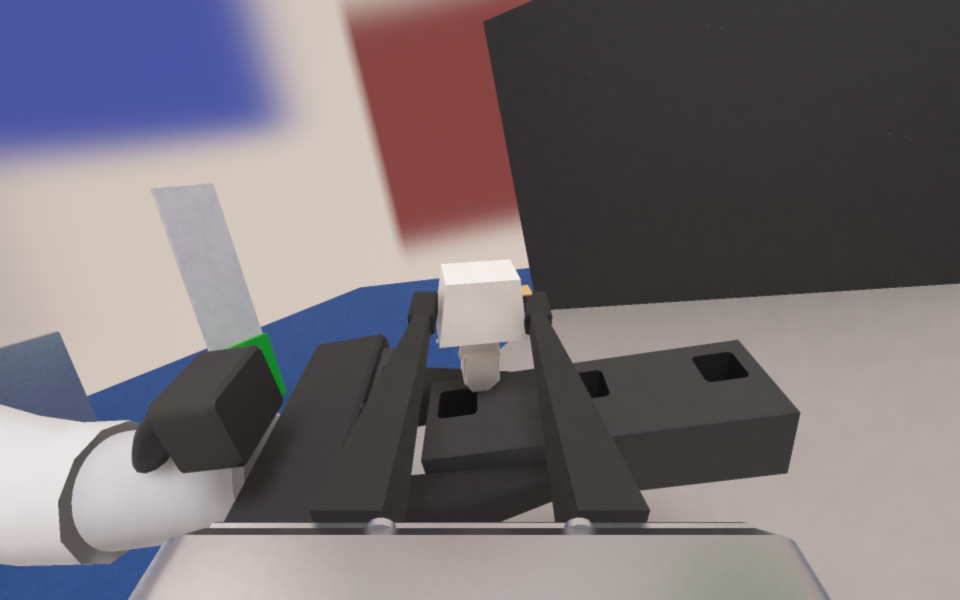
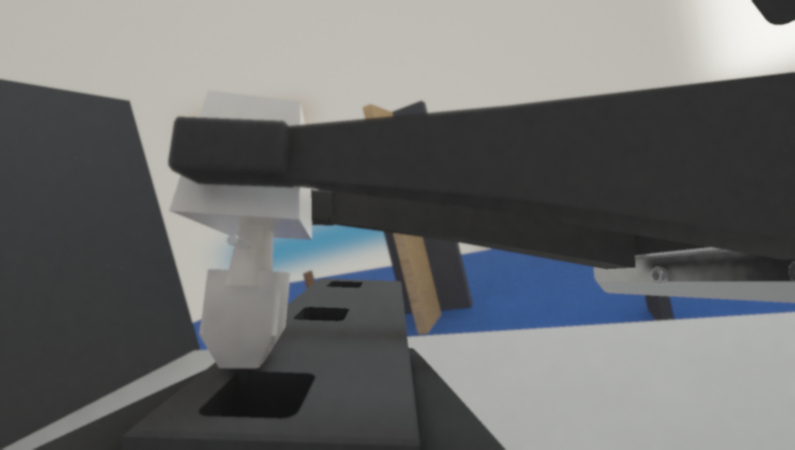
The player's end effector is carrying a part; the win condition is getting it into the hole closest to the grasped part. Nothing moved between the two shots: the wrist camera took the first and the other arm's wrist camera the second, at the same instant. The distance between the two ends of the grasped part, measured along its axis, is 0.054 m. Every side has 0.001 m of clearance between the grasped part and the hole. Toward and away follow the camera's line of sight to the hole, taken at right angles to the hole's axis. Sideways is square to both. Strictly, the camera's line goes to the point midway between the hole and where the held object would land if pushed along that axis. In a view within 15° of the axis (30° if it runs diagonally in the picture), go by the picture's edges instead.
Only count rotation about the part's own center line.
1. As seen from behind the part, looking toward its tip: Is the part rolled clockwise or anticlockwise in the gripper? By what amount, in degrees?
Anticlockwise, 9.2°
